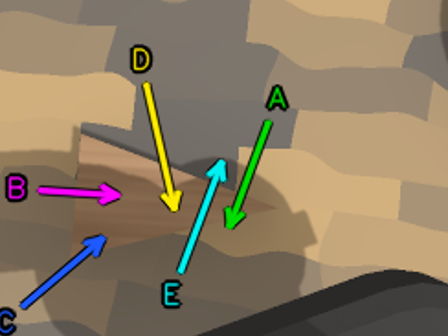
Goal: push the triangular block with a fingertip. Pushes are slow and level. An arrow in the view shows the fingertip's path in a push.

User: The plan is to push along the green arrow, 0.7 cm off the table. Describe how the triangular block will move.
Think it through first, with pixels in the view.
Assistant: The push goes from (268, 122) to (229, 225).
In the view, it goes mostly down.
The center of mass is at (147, 199).
The push's line passes right of the center of mass.
Pushing down, right of the center of mass, turns it clockwise.
Answer: It slides, and turns clockwise by about 30° (seen from above).
